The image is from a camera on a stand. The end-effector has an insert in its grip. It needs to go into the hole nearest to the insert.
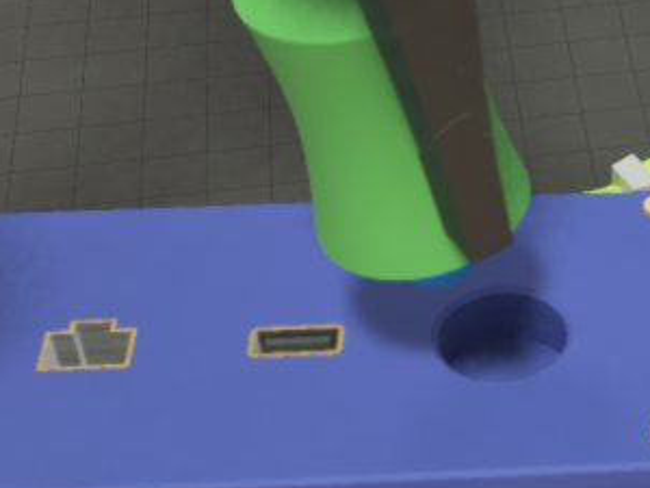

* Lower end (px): (439, 260)
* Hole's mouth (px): (501, 332)
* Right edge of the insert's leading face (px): (477, 252)
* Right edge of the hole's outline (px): (566, 324)
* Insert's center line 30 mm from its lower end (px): (389, 96)
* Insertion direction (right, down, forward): [-0.03, 0.74, 0.68]
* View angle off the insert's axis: 49.1 degrees
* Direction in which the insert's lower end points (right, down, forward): [0.09, 0.71, 0.69]
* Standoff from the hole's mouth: 21.5 mm
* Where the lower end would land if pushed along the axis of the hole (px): (453, 367)
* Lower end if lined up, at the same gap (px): (490, 225)

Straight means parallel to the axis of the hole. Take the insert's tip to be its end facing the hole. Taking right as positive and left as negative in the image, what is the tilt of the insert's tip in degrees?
7.1°

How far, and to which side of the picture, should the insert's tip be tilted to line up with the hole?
7.1° to the left

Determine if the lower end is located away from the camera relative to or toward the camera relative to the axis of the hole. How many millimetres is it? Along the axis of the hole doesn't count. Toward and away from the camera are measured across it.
Toward, 6.3 mm

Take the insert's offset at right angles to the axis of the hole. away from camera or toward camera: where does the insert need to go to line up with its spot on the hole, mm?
away from camera, 6.3 mm

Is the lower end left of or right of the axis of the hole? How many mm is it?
Left, 7.7 mm
